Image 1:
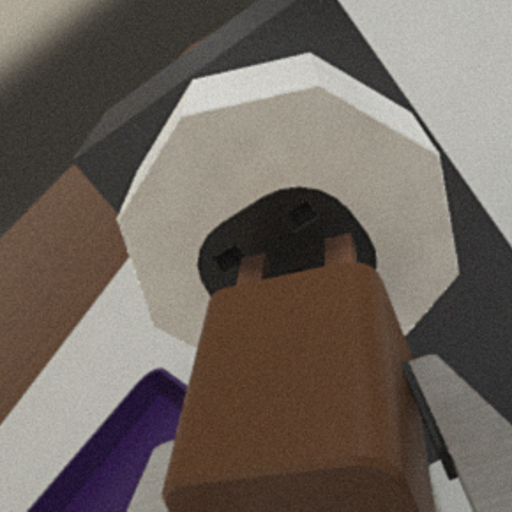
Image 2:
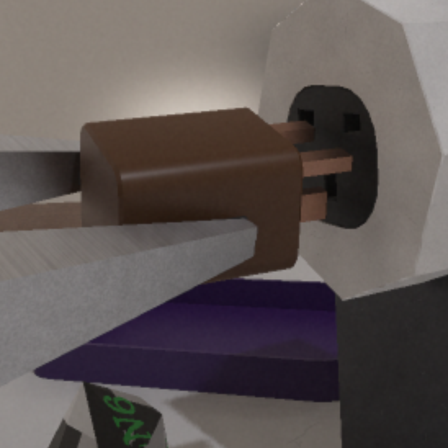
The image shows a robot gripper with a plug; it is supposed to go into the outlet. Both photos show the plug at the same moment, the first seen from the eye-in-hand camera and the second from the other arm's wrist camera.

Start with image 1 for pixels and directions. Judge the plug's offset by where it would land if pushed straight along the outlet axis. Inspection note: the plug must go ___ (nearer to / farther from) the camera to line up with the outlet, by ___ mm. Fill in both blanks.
Nearer to, 2.6 mm
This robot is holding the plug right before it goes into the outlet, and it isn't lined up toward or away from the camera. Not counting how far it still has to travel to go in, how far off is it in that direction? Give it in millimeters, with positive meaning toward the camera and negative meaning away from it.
-2.6 mm
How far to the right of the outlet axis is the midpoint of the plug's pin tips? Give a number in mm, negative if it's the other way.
5.7
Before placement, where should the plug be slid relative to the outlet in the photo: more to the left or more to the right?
It should be slid more to the left.
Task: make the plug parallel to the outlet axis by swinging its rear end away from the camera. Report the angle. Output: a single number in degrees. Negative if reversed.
-5
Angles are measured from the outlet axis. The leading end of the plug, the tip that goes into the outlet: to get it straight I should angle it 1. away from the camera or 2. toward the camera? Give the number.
1
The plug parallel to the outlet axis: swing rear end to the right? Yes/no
Yes
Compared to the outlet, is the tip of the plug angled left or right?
Right.
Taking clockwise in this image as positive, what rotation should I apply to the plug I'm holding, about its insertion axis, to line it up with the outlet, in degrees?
-15°
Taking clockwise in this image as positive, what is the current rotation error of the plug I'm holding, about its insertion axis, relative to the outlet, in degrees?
+15°
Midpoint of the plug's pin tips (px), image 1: x=310, y=280
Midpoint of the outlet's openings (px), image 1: x=286, y=264
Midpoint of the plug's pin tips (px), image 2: x=326, y=177
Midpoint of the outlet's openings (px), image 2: x=329, y=155
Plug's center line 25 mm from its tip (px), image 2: x=240, y=188
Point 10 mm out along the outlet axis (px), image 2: x=298, y=159
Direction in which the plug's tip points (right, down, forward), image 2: [0.91, -0.08, 0.41]
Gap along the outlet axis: 3.7 mm
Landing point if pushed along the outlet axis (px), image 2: x=337, y=175
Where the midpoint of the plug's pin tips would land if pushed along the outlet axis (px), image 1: x=309, y=272
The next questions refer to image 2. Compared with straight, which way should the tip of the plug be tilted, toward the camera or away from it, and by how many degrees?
Away from the camera, 8°
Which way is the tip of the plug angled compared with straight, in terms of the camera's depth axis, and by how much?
Toward the camera, 8°
